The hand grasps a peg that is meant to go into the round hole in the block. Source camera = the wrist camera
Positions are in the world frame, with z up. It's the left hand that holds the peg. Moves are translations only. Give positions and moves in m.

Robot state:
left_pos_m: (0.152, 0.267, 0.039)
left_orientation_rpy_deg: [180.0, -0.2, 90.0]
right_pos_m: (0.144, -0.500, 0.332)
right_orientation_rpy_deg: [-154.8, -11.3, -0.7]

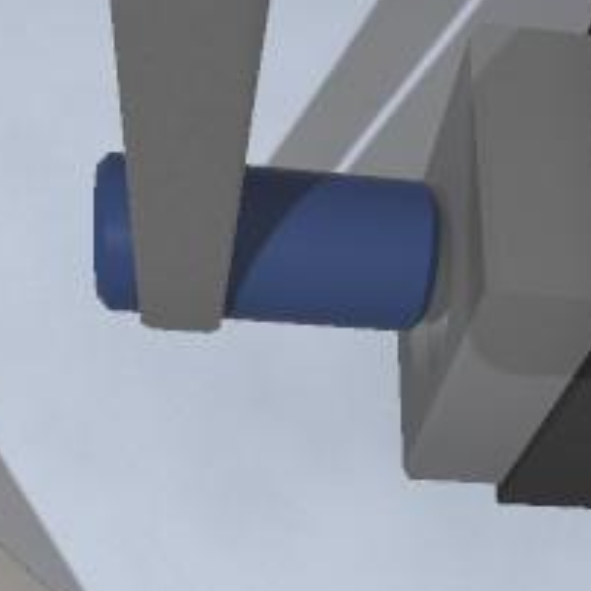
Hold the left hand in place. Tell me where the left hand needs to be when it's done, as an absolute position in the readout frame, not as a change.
(0.152, 0.267, 0.039)
